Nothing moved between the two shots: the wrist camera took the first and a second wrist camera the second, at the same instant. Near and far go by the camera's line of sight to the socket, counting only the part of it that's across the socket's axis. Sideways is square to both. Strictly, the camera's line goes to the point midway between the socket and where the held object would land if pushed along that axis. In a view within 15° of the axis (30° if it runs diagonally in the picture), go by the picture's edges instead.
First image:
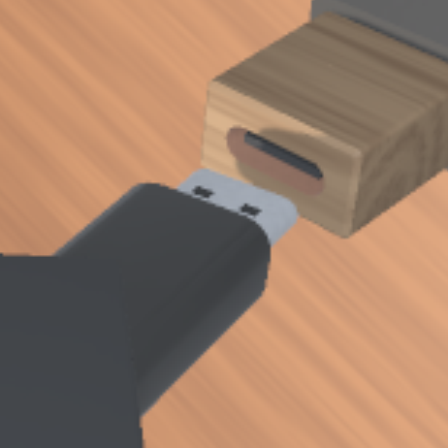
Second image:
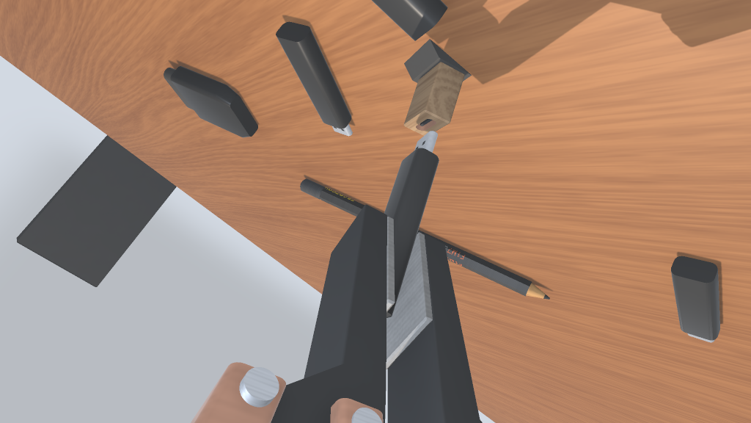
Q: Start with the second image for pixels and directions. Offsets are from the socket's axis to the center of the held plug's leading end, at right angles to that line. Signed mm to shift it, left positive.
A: 1 mm
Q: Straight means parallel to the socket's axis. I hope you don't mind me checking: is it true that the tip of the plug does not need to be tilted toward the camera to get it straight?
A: No
